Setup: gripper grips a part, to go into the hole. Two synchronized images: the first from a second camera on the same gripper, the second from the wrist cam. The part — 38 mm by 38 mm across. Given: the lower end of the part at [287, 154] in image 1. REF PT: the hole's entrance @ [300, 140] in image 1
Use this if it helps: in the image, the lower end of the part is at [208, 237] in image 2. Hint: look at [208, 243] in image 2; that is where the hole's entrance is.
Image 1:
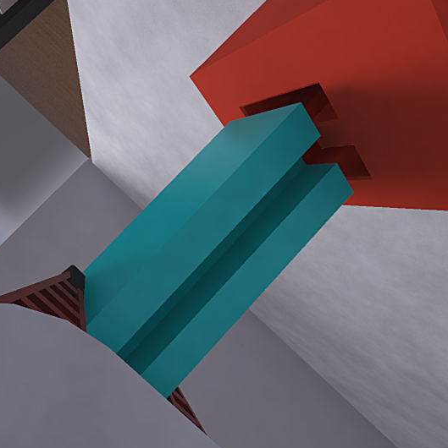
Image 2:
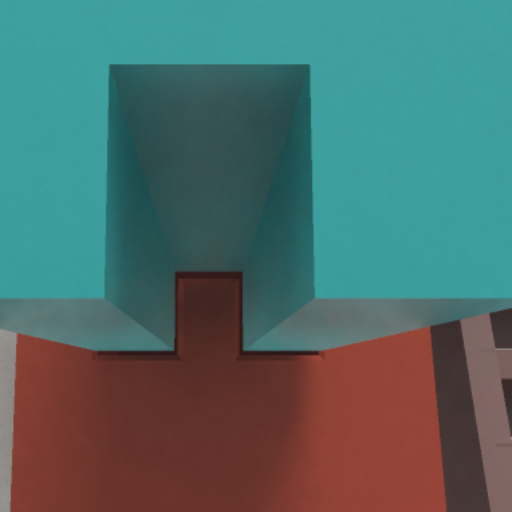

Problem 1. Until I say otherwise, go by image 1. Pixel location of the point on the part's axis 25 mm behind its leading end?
[243, 200]
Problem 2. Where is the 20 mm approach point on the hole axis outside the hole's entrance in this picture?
[265, 177]
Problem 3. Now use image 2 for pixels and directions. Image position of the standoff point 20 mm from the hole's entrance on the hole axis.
[208, 229]
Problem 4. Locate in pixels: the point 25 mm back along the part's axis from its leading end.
[208, 218]
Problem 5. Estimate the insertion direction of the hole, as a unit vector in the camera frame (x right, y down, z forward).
[0.00, 0.24, 0.97]
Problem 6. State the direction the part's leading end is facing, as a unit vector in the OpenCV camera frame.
[0.00, 0.24, 0.97]
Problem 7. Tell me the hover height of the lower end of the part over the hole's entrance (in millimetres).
8
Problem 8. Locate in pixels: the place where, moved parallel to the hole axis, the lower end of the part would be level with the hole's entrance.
[208, 242]
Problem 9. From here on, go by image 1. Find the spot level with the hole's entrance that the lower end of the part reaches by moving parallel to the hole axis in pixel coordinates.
[300, 140]
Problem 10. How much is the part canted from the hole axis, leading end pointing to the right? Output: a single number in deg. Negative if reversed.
0
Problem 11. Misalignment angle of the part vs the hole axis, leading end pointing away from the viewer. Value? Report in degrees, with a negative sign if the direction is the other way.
0
